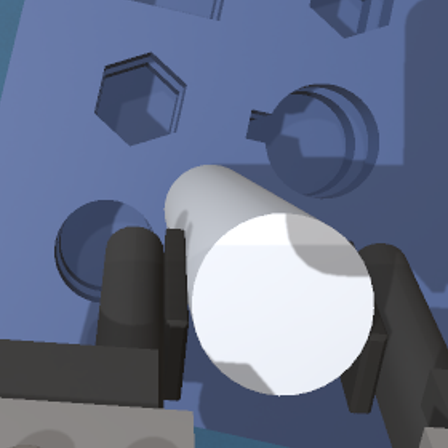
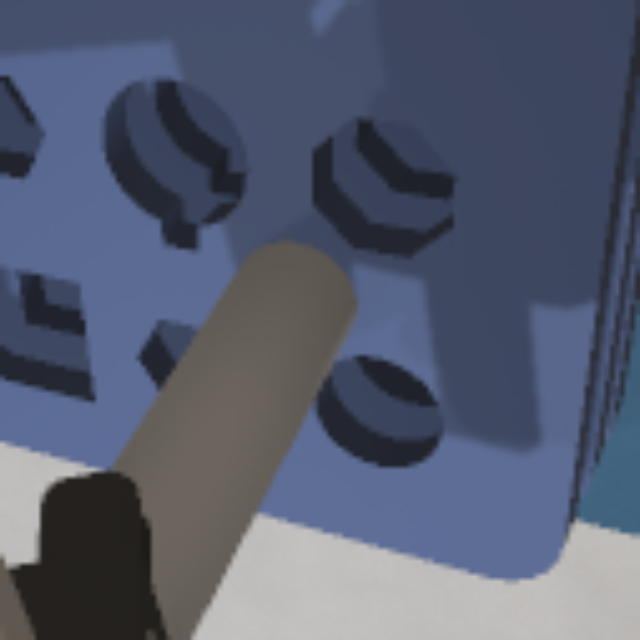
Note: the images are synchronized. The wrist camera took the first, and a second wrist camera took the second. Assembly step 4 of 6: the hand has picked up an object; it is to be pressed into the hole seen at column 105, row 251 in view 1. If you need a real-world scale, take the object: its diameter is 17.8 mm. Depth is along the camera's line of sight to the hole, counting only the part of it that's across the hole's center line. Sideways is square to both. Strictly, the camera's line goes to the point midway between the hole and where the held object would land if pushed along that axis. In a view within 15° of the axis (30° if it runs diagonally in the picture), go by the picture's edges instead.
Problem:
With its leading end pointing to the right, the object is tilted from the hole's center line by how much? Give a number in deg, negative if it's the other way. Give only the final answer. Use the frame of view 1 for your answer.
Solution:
+2.2
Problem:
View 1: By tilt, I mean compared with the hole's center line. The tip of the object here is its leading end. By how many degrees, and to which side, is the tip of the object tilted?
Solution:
2.2° to the right
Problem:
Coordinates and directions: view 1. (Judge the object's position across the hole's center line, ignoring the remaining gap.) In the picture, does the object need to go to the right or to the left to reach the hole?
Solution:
It needs to go to the left.
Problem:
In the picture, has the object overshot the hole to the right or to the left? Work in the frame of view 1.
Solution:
It has overshot to the right.
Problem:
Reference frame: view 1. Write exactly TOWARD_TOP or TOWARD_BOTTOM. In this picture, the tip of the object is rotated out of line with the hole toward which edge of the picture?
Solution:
TOWARD_TOP
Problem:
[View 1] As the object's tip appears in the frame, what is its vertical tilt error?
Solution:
Tip tilted up
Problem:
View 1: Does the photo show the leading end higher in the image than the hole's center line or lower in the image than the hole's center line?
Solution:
Higher
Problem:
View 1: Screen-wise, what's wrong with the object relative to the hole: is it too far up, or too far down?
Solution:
It's too far up on the screen.
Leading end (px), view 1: (210, 210)
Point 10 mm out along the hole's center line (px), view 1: (106, 256)
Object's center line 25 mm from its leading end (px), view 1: (224, 228)
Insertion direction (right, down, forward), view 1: [-0.04, 0.07, 1.00]
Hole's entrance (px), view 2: (377, 413)
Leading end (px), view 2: (295, 296)
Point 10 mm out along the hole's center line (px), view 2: (352, 454)
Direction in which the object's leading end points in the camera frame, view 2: [0.40, -0.62, 0.68]
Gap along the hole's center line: 0.8 mm
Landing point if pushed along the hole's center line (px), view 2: (298, 293)
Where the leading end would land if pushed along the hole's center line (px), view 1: (210, 210)
